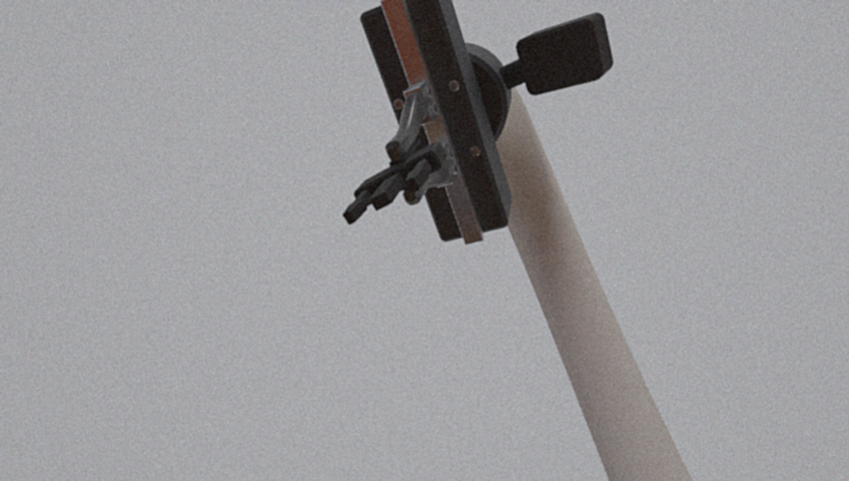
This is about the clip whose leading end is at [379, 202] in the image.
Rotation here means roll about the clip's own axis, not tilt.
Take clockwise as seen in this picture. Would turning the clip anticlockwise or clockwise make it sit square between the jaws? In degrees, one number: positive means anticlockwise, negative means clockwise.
-11

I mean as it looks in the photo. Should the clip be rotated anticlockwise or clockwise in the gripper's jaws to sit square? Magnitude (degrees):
Clockwise, 11 deg
